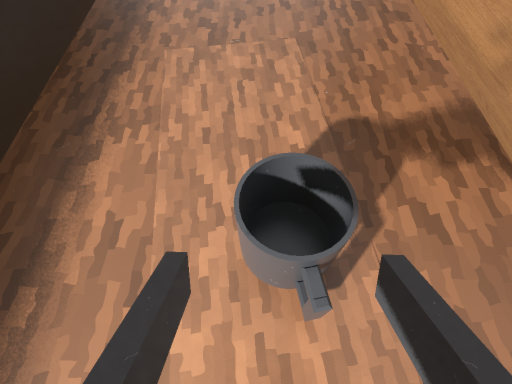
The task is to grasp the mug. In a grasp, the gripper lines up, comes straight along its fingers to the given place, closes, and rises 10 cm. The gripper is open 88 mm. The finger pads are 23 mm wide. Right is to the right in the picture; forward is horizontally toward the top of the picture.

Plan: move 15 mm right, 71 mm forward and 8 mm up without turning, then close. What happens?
The fingers miss it, and close on air.

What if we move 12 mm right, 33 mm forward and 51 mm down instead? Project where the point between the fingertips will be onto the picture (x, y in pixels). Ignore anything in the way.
(293, 245)

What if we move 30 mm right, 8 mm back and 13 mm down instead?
(343, 297)
